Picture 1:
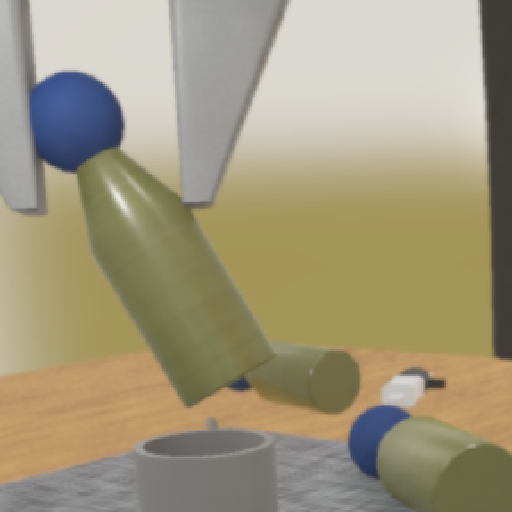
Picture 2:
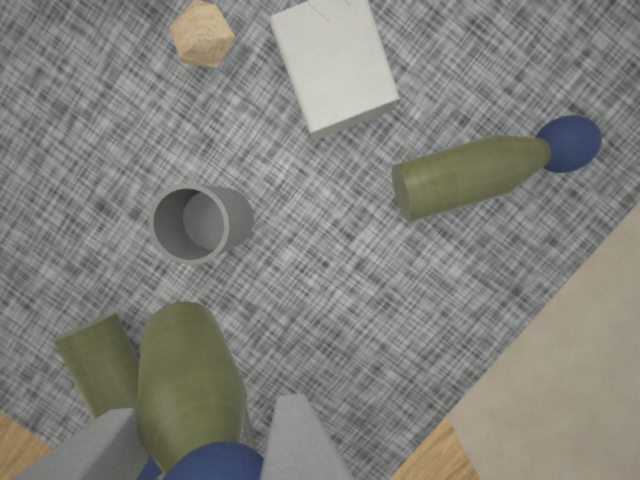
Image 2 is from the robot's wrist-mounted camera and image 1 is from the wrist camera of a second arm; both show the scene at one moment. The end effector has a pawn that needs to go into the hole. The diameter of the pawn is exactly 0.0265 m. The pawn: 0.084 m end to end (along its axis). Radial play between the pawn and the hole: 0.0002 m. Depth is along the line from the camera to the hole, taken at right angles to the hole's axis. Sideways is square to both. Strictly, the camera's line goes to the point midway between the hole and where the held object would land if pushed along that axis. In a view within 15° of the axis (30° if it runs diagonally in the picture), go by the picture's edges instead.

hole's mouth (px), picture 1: (204, 443)
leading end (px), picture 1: (232, 382)
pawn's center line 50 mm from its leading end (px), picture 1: (124, 204)
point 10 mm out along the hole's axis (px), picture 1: (201, 397)
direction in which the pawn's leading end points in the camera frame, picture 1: [0.51, 0.85, 0.13]
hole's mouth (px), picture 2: (188, 224)
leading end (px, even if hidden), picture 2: (181, 334)
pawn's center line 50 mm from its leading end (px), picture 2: (199, 430)
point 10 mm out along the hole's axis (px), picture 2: (176, 227)
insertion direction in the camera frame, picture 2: [0.03, -0.13, 0.99]
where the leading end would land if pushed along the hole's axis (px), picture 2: (189, 327)
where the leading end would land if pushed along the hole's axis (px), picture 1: (234, 409)
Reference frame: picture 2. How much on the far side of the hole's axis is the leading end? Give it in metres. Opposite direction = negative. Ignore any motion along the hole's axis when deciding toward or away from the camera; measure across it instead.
0.021
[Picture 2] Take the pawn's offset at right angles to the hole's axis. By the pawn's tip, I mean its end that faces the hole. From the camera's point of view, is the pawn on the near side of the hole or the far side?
The far side.
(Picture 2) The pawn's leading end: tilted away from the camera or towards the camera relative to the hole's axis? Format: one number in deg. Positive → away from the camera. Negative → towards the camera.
23
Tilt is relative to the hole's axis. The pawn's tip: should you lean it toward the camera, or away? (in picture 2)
toward
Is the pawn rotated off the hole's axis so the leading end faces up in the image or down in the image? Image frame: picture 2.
up
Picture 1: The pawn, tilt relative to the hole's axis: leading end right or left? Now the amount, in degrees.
right, 28°
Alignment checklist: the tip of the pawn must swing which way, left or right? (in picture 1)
left
